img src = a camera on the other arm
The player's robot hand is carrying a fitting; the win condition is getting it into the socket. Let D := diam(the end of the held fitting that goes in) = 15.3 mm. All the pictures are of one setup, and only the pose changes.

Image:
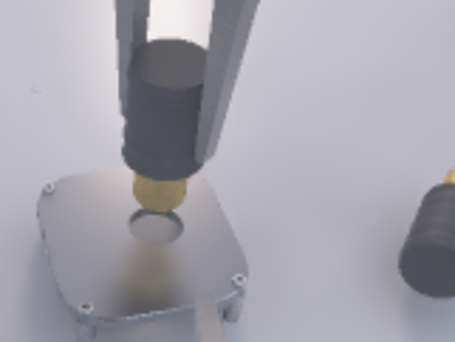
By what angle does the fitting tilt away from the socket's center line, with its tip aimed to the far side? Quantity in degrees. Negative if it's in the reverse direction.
0.0

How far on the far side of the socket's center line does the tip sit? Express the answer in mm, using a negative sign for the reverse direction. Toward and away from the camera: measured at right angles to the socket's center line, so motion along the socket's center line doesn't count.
0

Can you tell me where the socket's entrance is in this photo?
(155, 225)

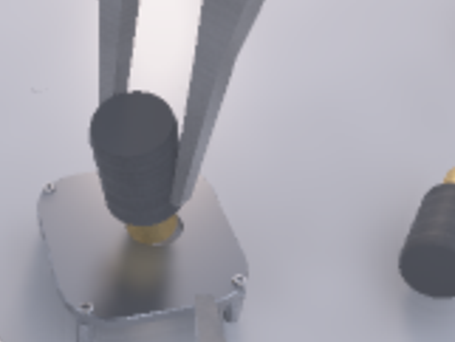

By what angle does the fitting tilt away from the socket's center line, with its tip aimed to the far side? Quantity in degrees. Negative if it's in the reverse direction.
11.1

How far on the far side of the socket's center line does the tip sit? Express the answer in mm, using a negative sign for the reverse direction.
-2

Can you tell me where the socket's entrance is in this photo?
(155, 225)

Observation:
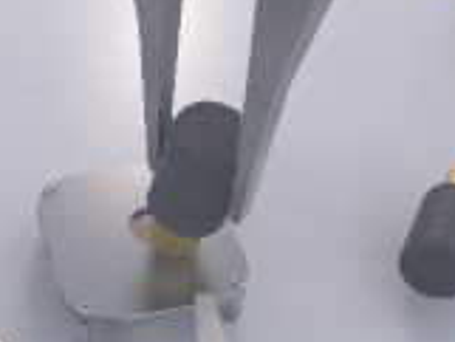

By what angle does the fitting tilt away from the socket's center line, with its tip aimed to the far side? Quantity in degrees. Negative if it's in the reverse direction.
5.9

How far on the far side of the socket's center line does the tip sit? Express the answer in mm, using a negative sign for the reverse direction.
-6

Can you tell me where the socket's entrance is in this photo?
(155, 225)

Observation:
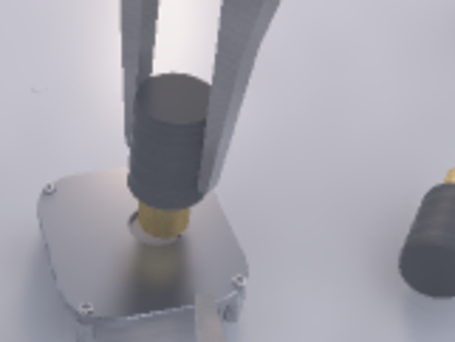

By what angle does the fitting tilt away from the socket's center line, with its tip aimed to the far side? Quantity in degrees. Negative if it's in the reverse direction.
0.0

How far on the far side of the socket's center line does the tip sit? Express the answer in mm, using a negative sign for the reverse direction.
0

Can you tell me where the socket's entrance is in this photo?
(155, 225)
